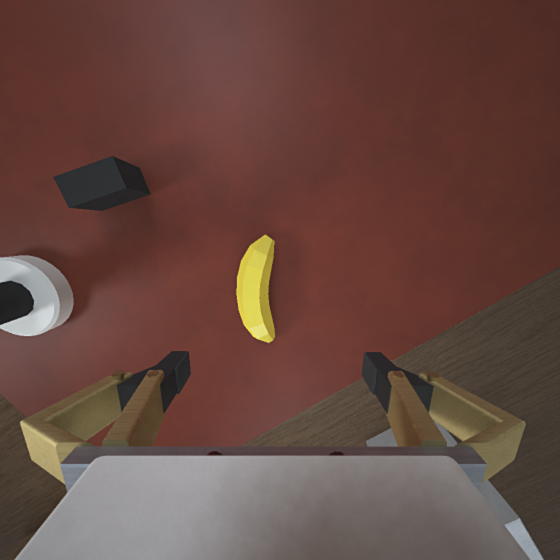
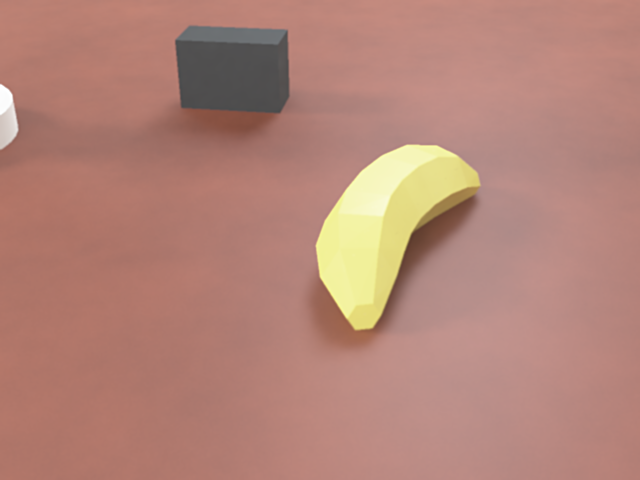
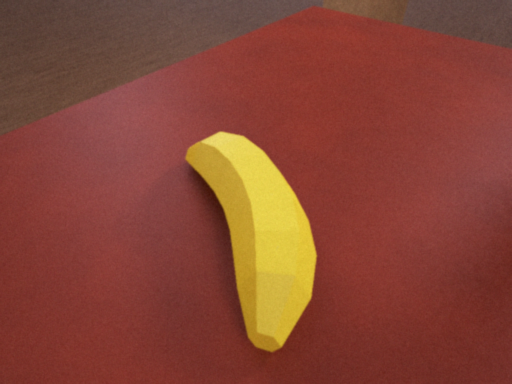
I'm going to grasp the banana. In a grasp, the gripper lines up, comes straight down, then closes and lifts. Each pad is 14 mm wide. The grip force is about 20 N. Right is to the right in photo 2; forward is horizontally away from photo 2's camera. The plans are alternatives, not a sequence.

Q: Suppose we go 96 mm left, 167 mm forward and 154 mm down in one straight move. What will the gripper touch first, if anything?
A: The block

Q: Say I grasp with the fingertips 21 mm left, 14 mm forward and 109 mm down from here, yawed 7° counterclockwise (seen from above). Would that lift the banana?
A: No.

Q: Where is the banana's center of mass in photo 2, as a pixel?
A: (390, 213)

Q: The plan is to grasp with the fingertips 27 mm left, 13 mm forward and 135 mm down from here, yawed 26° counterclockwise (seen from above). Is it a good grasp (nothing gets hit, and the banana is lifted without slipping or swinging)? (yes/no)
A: yes
